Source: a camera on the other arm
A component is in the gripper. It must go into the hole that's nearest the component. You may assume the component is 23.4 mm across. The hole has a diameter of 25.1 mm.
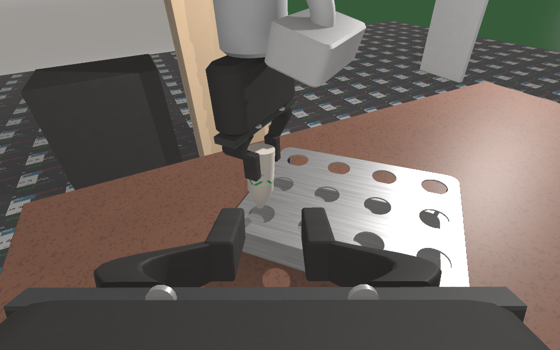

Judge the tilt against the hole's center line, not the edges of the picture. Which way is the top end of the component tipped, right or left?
It's tipped right.
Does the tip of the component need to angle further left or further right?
Further right
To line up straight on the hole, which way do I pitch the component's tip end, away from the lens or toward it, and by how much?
Away from the lens, 6°
